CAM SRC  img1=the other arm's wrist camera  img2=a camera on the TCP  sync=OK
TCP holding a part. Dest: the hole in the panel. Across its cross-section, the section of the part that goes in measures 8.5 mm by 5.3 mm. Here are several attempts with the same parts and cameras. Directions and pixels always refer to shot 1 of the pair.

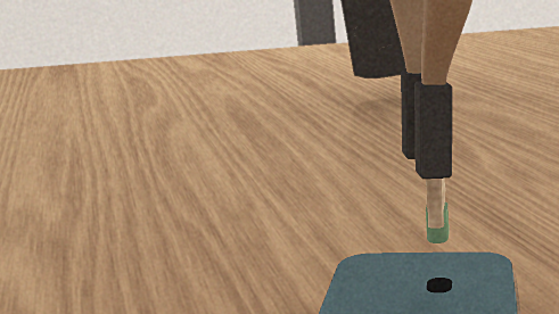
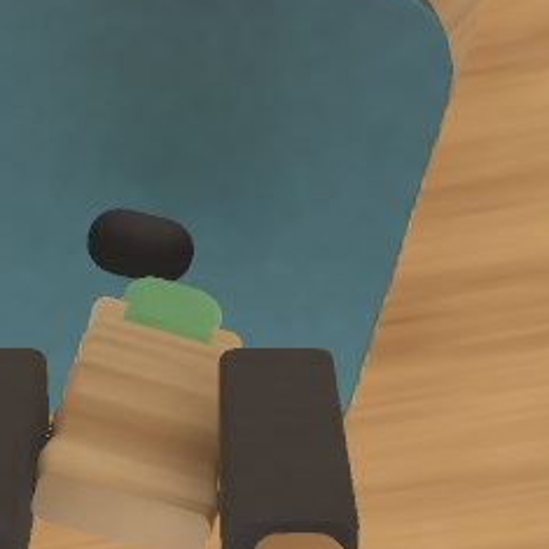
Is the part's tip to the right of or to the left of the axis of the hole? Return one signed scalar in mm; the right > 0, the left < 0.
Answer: 0.1
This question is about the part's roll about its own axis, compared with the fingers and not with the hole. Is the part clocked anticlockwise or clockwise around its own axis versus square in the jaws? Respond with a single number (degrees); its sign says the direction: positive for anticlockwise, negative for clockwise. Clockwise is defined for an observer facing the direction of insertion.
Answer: -15.5
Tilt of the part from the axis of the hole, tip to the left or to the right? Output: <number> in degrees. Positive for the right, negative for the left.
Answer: 0.9
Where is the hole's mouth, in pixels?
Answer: x=439, y=285
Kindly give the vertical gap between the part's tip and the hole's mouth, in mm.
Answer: 11.7

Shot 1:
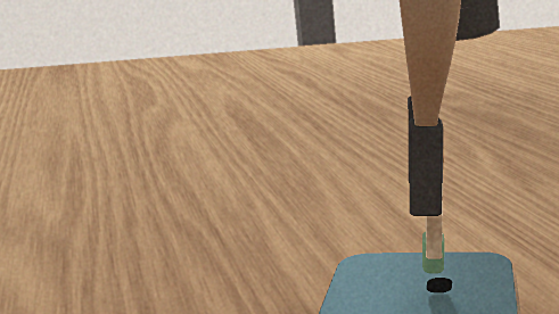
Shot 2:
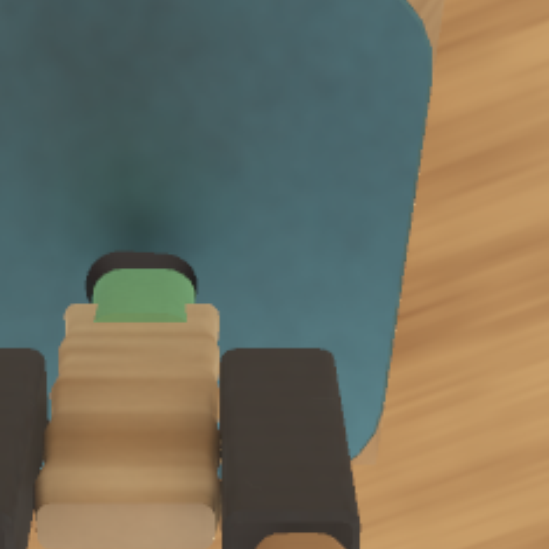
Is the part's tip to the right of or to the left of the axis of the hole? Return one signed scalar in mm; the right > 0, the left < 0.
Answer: -1.4
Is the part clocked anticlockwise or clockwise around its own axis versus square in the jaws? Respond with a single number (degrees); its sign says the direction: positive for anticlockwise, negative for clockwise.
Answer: 0.0
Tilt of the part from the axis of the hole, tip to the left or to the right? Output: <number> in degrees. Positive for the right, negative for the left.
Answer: -2.4
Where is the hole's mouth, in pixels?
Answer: x=439, y=285
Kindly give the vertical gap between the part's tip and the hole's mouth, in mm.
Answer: 5.1

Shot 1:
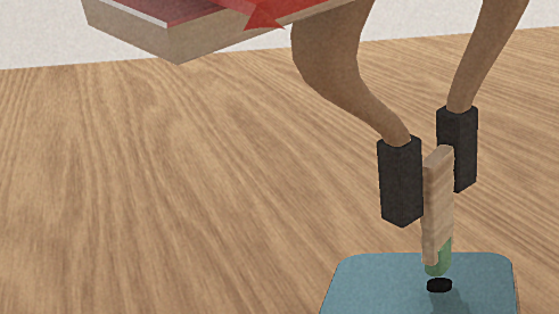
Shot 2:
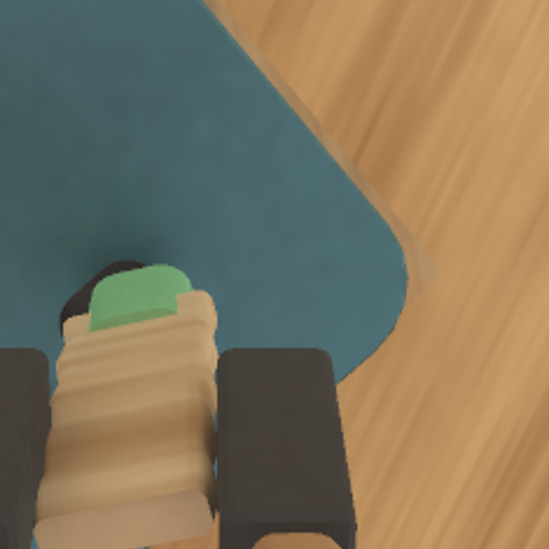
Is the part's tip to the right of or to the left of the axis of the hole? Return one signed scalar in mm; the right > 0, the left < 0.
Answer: -0.1
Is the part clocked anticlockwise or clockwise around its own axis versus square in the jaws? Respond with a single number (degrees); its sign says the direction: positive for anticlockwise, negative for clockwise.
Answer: 13.6
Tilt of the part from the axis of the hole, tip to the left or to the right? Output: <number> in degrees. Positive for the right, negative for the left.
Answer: -0.8
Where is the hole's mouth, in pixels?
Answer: x=439, y=285
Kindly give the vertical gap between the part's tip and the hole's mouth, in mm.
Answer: 3.6

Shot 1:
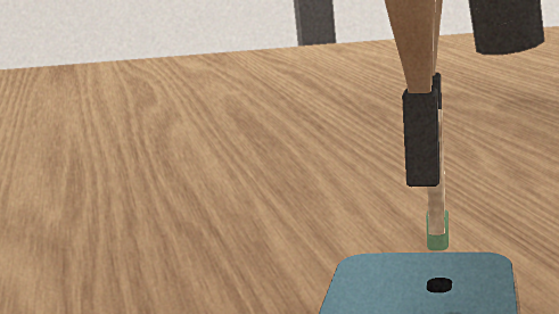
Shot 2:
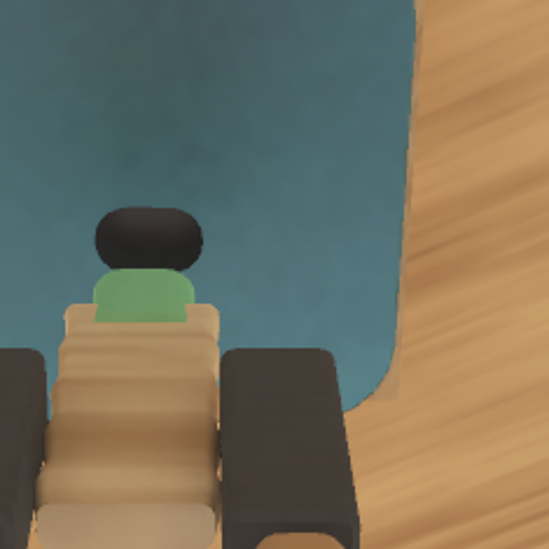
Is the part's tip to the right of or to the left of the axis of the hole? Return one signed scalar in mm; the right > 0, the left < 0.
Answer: 0.0
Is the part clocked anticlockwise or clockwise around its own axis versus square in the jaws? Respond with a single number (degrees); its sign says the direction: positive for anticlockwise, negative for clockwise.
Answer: 0.0
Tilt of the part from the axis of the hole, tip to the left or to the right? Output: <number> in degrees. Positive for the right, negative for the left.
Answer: 0.0
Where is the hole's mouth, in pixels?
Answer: x=439, y=285
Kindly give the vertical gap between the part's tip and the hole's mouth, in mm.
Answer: 11.0
